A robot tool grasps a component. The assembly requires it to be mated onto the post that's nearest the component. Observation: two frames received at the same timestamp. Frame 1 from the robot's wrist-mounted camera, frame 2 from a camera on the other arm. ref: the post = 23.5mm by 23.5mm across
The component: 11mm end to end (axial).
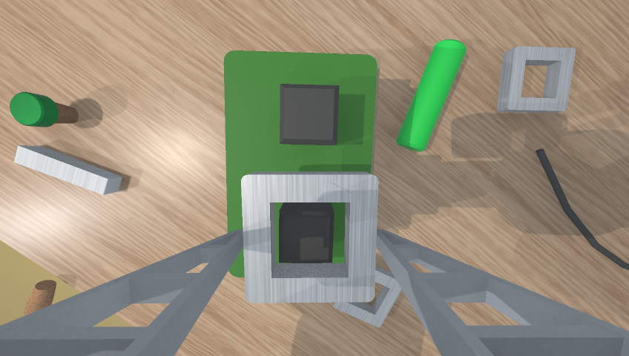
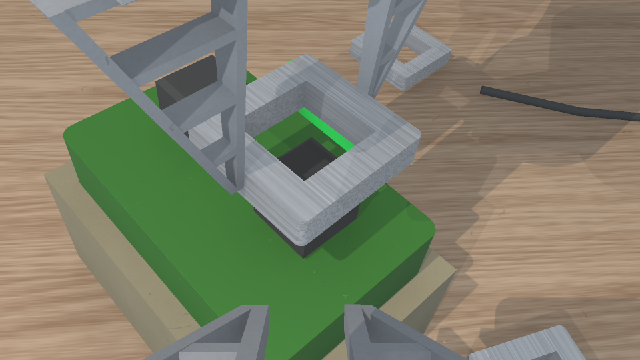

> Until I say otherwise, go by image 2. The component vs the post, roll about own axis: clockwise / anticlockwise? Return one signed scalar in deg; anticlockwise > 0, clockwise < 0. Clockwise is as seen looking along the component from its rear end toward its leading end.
1
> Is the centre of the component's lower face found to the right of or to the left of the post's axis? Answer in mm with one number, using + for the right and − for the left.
-2.7
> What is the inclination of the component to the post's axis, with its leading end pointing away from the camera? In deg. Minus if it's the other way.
0
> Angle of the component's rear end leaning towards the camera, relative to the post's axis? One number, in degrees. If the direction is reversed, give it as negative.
0
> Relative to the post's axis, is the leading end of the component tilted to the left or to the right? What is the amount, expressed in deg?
0°
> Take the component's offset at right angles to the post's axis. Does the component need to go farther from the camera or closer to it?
Closer to the camera, by 4.7 mm.
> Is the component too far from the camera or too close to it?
Too far from the camera, by 4.7 mm.
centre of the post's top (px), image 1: x=306, y=239
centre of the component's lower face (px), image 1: x=310, y=230
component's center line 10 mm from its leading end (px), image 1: x=310, y=239
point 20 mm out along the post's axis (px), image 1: x=304, y=263
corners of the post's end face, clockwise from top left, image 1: x=283, y=216, x=329, y=217, x=328, y=261, x=282, y=260
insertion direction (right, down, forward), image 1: [-0.01, -0.13, 0.99]
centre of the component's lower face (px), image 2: x=302, y=153
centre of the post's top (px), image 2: x=310, y=172
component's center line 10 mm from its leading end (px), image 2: x=305, y=128
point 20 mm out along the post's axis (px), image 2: x=315, y=123
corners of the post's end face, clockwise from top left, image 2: x=263, y=168, x=311, y=138, x=356, y=176, x=308, y=210
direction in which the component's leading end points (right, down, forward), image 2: [-0.08, 0.65, 0.75]
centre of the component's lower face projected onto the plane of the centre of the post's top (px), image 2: x=302, y=159
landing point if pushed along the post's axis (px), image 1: x=310, y=227
